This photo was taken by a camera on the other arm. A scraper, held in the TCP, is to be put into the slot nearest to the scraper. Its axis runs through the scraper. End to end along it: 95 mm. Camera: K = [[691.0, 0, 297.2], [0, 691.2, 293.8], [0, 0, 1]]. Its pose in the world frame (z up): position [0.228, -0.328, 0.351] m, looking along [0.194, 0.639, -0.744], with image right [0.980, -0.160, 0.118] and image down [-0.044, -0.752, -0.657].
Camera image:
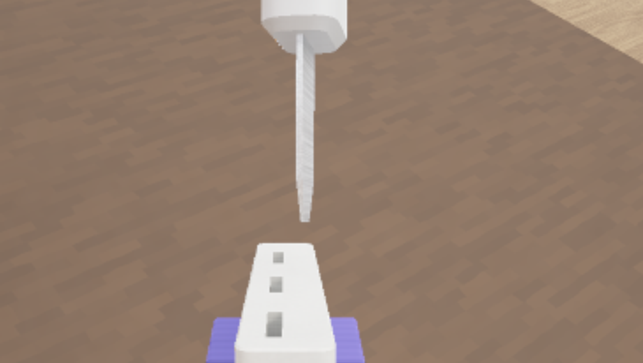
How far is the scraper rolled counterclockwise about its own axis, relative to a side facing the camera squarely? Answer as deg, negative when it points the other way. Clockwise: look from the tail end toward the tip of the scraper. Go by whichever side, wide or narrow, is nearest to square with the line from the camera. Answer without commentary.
-10

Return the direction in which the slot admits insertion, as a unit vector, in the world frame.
[0.00, -0.58, -0.82]

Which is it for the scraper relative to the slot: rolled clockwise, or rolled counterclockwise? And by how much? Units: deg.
12 degrees clockwise

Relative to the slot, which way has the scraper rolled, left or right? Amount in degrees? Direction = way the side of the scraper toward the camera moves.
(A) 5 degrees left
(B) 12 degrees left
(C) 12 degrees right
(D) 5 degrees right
B

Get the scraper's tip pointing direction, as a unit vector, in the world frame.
[-0.02, -0.67, -0.74]

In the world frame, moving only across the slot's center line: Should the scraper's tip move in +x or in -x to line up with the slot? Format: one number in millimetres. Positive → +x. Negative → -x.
-5.8

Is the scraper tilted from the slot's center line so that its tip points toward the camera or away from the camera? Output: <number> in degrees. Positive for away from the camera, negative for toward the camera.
-7

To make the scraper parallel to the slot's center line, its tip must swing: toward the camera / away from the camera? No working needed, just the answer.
away

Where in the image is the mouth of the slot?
(276, 284)

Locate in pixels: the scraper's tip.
(305, 222)

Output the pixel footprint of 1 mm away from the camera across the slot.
1.1

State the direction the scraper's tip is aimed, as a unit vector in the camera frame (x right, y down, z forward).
[0.00, 0.99, 0.11]

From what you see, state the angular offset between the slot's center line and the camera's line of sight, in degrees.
77

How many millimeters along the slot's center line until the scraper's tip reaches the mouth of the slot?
12.1 mm

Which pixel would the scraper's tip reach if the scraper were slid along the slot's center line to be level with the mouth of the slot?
(304, 282)
